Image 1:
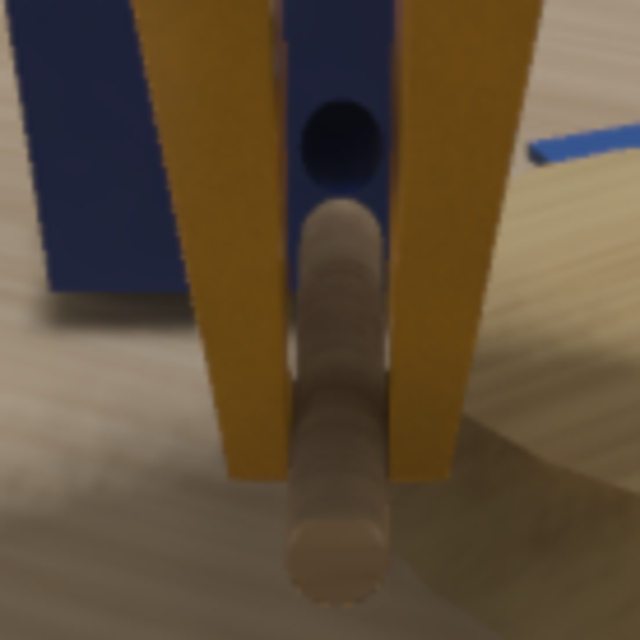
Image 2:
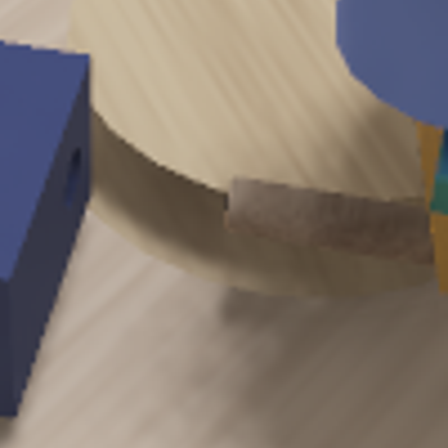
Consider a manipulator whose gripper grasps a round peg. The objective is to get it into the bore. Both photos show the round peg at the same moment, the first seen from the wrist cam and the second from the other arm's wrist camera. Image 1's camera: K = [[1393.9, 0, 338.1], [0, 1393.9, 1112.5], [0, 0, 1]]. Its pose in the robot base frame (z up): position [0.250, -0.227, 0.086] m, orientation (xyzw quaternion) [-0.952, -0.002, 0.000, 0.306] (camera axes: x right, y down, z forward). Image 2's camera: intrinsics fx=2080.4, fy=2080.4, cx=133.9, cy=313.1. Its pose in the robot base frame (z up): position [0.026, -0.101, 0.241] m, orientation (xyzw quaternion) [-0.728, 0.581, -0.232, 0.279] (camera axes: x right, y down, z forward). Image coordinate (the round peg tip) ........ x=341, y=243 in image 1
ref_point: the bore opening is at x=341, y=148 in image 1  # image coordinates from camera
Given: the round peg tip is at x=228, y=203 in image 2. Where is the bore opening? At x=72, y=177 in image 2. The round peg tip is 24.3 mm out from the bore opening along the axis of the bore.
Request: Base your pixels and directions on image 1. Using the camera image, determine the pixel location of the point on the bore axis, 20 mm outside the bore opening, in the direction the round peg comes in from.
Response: x=341, y=225

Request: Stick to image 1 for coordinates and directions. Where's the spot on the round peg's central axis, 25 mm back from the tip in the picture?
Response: x=339, y=362

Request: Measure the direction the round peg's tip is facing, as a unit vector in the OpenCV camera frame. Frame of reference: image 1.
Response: [0.01, -0.81, 0.58]

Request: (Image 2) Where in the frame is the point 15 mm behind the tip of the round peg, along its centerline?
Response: x=326, y=219

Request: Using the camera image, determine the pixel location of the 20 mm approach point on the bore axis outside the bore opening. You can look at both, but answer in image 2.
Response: x=201, y=198

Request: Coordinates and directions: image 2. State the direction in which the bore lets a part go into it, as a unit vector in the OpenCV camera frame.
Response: [-0.98, -0.17, 0.14]

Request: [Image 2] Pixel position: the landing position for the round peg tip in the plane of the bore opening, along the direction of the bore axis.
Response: x=72, y=177

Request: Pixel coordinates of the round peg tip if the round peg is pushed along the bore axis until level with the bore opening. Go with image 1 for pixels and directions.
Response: x=341, y=147

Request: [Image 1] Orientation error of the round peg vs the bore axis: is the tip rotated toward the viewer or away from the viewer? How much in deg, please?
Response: 0°

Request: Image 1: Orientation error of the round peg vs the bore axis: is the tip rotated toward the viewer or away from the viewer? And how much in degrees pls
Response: 0°
